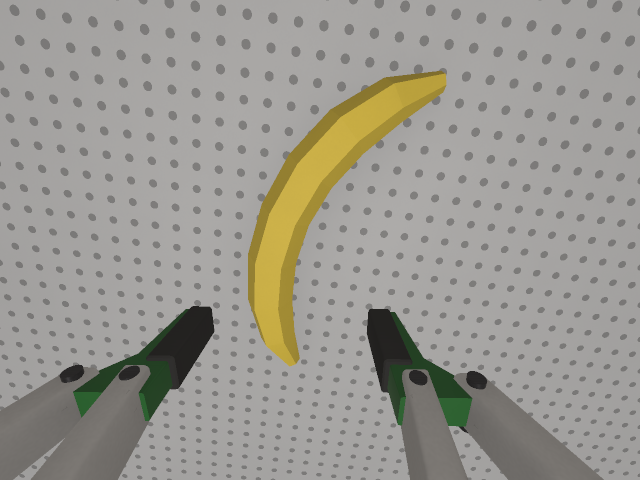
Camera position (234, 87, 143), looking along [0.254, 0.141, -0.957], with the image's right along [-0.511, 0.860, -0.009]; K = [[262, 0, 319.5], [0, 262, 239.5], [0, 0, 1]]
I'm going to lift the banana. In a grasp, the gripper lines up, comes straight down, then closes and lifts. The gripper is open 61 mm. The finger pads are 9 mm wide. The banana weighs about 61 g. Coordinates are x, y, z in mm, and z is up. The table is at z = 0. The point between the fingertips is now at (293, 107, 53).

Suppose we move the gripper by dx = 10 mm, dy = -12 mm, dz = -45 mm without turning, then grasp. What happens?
It's held firmly, and lifts cleanly.
